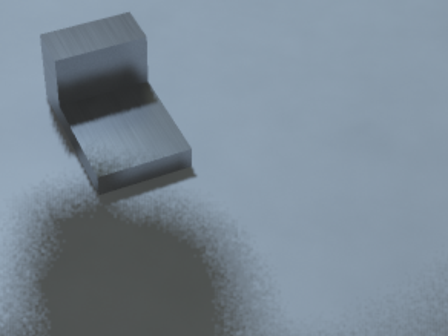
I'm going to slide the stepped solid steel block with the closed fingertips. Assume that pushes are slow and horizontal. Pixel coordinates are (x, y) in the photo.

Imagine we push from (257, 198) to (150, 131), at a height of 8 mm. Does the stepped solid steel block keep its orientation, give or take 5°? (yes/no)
yes
